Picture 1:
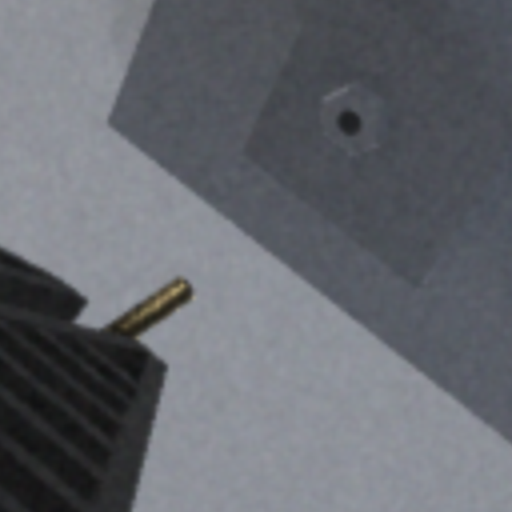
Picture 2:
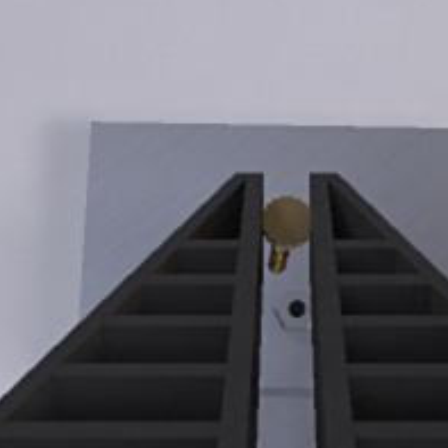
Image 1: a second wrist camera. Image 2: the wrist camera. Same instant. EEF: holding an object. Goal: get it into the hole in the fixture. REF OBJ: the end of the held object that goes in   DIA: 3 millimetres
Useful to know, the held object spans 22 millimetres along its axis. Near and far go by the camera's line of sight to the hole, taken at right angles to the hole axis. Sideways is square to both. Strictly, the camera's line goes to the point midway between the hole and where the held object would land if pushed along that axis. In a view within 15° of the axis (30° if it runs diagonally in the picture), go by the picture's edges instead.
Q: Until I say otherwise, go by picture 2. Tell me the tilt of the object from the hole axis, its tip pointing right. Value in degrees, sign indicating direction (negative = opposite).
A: -4.4

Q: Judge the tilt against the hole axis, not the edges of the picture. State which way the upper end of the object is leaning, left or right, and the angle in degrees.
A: Right, 4.4 degrees

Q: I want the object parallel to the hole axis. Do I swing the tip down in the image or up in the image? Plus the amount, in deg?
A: Up, 3.8°

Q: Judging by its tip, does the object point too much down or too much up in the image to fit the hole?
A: down

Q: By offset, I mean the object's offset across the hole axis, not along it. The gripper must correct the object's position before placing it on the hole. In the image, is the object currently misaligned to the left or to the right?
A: To the left
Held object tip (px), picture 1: (184, 288)
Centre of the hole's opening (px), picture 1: (349, 122)
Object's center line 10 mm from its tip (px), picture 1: (119, 333)
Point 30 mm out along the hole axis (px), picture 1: (204, 233)
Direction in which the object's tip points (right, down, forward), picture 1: [0.68, -0.48, 0.55]
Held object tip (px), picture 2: (276, 265)
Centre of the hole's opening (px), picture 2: (297, 308)
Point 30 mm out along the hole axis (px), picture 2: (298, 277)
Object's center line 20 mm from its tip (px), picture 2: (286, 225)
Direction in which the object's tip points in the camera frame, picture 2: [-0.08, 0.30, 0.95]
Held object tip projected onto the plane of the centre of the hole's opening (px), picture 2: (278, 307)
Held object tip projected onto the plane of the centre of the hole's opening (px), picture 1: (371, 141)
